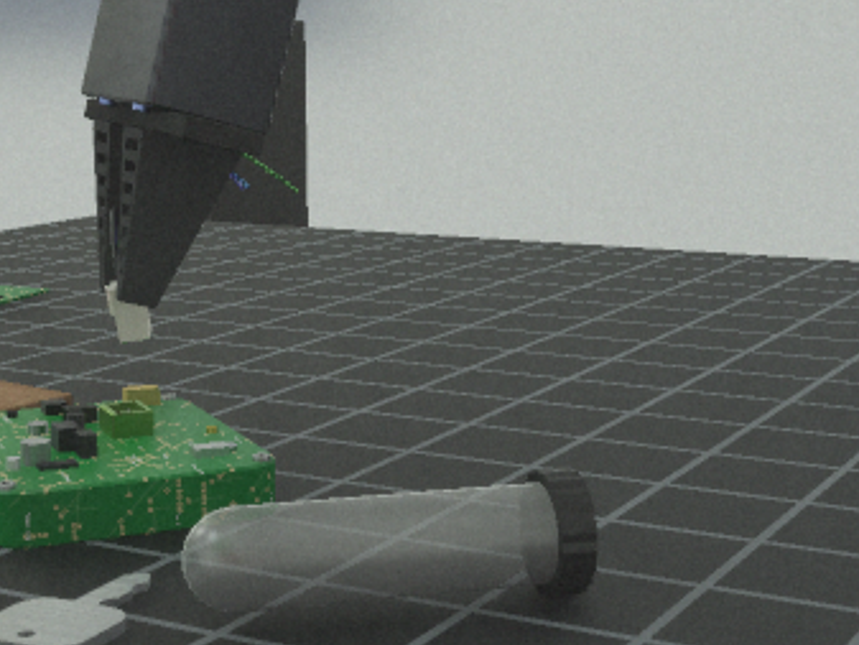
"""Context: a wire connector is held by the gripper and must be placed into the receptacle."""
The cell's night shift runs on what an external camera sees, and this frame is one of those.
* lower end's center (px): [136, 336]
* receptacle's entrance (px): [125, 407]
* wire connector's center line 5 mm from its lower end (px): [132, 319]
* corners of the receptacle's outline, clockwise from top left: [105, 404], [135, 401], [146, 409], [116, 412]
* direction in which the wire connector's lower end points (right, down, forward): [0.15, 0.94, 0.30]
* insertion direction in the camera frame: [0.01, 0.97, 0.25]
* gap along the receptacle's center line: 20.4 mm
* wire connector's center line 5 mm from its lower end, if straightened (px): [135, 319]
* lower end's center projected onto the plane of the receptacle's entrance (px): [139, 407]
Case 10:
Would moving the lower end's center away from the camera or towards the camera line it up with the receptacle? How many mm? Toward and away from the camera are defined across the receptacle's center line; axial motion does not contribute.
Unclear from this view: probably between 2.0 mm towards and 12.0 mm away. I'd look again from closer, or from another side.
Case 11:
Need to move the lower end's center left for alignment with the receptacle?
yes
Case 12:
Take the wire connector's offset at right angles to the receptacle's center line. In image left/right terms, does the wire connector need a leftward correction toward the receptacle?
Yes
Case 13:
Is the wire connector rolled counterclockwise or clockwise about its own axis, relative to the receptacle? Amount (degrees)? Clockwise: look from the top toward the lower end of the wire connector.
Hard to tell from this view: probably between 41° clockwise and 11° clockwise. I'd look again from closer, or from another side.
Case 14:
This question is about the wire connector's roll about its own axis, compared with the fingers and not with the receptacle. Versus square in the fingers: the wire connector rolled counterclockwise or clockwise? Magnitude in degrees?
Can't tell exactly from this view: somewhere between 45° clockwise and 14° clockwise. A closer look or another angle would help.
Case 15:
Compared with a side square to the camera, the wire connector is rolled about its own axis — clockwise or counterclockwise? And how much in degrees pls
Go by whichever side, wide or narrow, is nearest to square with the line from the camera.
Unclear from this view: probably between 31° clockwise and 0°. I'd look again from closer, or from another side.
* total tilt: 9°
